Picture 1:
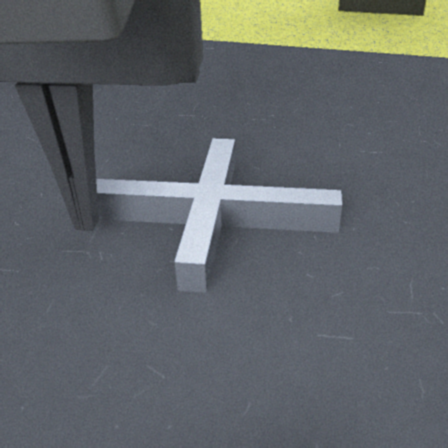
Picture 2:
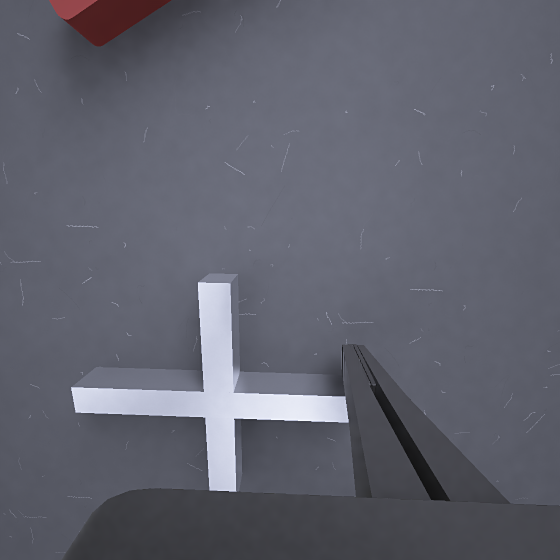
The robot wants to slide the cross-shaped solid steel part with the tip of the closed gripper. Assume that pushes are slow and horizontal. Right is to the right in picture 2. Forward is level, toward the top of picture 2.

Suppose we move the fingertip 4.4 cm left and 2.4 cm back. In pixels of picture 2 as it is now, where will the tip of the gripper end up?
[262, 394]

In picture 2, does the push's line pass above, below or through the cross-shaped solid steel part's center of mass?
Below it

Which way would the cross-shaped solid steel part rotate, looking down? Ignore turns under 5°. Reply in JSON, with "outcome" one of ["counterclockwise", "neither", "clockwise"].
{"outcome": "clockwise"}
